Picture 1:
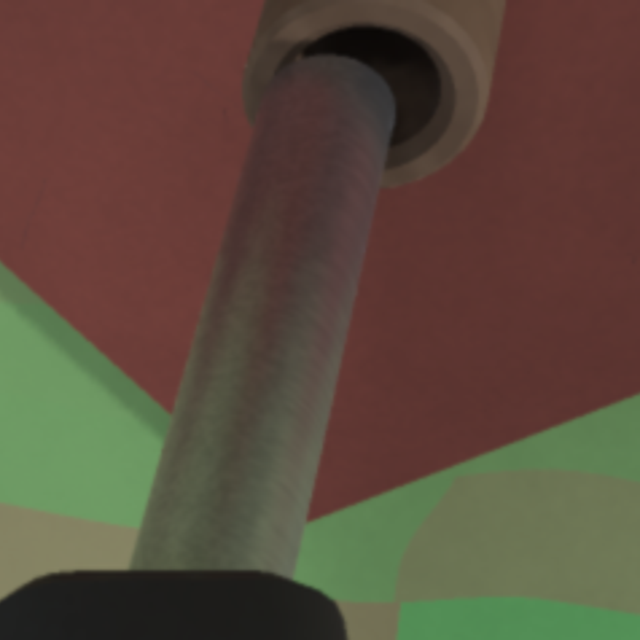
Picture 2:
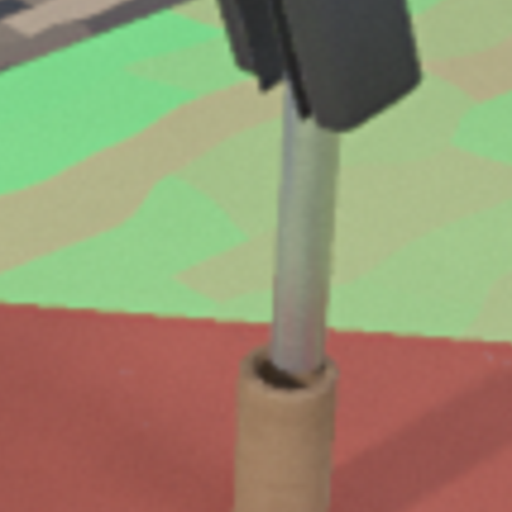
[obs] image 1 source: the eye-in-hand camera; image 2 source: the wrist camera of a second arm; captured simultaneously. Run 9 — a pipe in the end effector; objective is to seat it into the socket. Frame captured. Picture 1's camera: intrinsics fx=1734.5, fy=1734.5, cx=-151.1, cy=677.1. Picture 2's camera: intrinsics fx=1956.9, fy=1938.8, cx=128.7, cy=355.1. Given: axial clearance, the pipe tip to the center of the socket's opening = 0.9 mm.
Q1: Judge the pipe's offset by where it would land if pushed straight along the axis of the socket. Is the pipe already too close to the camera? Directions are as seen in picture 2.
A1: No
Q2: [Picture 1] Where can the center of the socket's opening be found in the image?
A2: x=360, y=100
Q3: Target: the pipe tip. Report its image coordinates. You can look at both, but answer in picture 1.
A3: x=326, y=111
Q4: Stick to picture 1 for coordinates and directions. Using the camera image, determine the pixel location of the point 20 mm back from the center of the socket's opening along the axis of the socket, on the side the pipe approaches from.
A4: x=289, y=395
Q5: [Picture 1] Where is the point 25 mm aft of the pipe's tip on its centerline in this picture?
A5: x=231, y=492
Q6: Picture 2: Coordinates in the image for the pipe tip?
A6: x=297, y=356
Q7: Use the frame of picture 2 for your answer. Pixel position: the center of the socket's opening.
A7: x=288, y=367
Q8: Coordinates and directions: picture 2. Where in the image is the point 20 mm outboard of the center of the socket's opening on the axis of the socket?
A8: x=296, y=224
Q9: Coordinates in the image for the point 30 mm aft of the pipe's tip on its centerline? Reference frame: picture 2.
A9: x=311, y=136
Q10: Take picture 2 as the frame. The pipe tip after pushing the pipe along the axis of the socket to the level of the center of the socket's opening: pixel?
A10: x=297, y=362
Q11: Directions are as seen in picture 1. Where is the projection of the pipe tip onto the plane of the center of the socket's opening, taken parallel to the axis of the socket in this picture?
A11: x=329, y=99
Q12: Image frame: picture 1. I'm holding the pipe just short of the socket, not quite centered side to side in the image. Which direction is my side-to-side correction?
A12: Rightward.
